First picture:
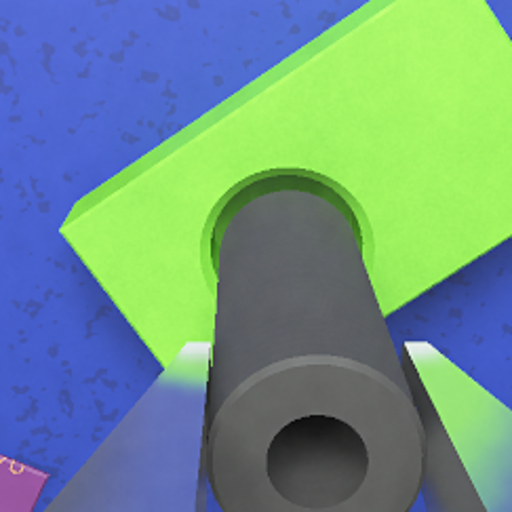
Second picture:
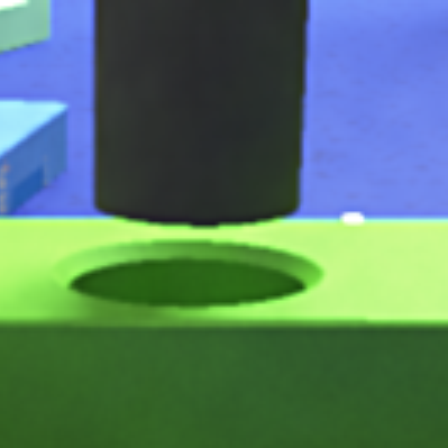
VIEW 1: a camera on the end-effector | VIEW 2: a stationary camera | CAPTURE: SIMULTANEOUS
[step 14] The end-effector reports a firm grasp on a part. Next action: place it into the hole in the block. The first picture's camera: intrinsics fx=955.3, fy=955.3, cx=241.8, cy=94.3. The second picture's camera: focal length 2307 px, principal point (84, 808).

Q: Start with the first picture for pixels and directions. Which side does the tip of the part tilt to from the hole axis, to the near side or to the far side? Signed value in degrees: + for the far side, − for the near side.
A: 0
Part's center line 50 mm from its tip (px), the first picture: (306, 388)
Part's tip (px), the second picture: (196, 204)
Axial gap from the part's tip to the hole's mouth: 8 mm
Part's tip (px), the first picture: (288, 257)
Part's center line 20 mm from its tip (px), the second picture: (200, 33)
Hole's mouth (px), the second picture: (187, 271)

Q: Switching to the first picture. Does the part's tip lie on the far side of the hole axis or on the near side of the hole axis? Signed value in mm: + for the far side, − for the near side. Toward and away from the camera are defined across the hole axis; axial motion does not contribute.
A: -2

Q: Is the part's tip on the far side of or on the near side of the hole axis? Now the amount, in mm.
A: Near side, 2 mm
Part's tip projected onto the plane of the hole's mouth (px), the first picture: (286, 243)
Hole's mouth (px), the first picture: (287, 252)
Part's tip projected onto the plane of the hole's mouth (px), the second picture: (195, 268)
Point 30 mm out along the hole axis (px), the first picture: (295, 315)
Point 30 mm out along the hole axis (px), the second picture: (192, 16)
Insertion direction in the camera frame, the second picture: [0.00, 0.89, 0.46]
